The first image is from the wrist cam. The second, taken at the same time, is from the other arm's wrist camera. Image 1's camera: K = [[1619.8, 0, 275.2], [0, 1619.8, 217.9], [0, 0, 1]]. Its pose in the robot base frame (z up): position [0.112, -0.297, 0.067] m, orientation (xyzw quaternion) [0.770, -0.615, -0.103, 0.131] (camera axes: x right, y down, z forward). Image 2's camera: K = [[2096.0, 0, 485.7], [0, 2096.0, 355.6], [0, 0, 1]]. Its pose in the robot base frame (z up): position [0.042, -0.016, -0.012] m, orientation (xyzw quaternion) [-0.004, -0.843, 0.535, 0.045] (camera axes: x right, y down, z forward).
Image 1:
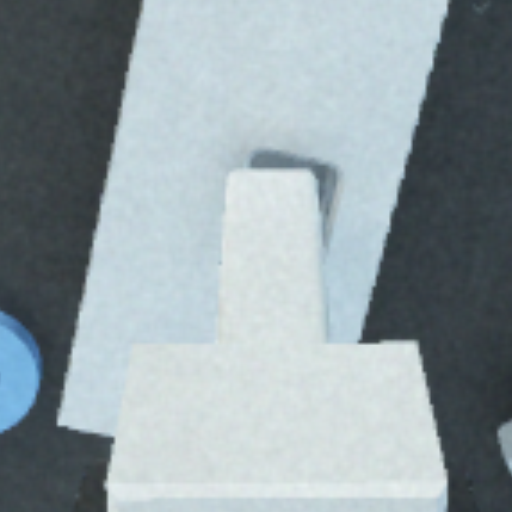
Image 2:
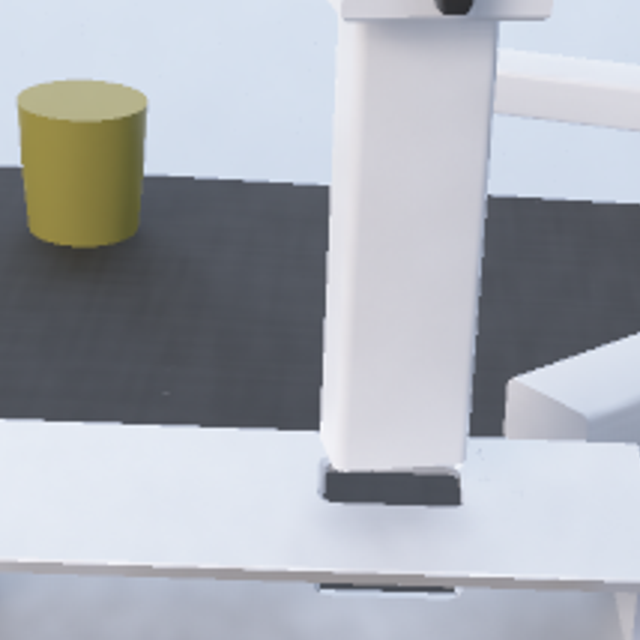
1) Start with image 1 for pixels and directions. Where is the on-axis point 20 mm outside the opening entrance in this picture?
(282, 271)
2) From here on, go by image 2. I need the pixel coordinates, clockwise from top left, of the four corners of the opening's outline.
(324, 457), (459, 462), (463, 504), (323, 499)
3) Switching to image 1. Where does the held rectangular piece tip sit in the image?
(271, 236)
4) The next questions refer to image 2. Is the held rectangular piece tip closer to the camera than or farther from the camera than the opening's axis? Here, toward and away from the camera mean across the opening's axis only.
closer
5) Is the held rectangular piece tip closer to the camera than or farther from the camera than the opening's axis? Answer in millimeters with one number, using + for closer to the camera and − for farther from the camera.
1.7
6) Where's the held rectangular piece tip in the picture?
(392, 448)
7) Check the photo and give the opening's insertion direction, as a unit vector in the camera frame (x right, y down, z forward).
[-0.07, 0.90, 0.42]
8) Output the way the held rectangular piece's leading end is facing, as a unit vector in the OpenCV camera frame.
[-0.07, 0.91, 0.42]
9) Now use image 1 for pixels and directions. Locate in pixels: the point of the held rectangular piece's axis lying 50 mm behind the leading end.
(273, 371)
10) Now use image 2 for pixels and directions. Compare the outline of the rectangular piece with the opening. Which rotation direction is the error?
Counterclockwise
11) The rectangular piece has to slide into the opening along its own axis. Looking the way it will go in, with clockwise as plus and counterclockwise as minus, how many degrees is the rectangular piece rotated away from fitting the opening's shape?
-12.8°
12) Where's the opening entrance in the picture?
(393, 480)
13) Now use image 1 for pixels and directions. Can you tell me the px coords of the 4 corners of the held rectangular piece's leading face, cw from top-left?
(226, 169), (316, 169), (315, 301), (228, 302)
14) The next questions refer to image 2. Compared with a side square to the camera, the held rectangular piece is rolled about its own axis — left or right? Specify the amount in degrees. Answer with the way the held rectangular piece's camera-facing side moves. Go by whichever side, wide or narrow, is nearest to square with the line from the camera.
right, 15.3°
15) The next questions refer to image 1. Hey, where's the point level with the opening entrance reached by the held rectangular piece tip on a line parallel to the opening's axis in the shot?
(271, 222)
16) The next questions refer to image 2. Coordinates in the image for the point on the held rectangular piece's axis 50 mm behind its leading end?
(410, 155)
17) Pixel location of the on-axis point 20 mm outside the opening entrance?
(399, 370)
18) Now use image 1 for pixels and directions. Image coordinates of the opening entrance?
(281, 226)
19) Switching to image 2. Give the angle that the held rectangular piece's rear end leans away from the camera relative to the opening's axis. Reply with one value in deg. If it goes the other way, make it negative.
0.3
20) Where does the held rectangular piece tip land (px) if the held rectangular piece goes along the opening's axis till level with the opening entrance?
(390, 485)
